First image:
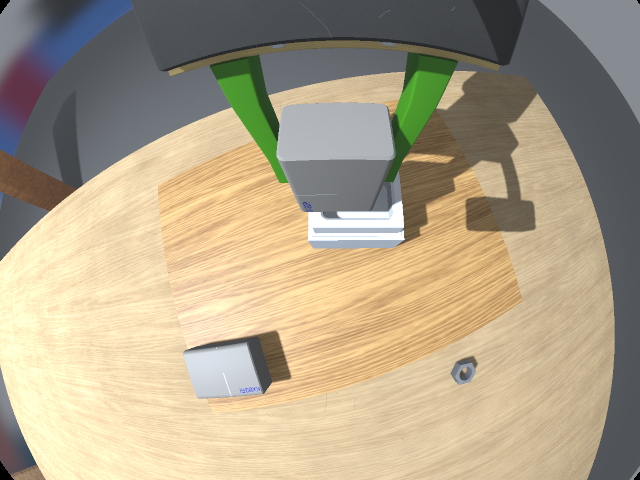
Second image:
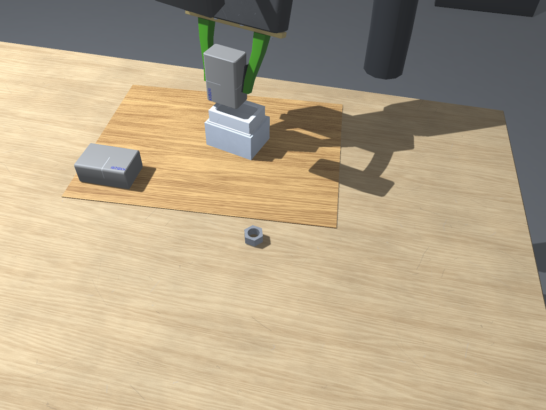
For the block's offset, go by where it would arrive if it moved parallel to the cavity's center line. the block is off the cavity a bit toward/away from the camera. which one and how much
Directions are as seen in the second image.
away, 7.6 mm
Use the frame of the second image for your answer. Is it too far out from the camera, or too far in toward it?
Too far out from the camera, 7.6 mm.
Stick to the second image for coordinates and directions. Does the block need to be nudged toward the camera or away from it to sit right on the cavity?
Toward it
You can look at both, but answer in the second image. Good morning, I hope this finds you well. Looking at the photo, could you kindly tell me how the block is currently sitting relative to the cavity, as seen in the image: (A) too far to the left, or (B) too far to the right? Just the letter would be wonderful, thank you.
A
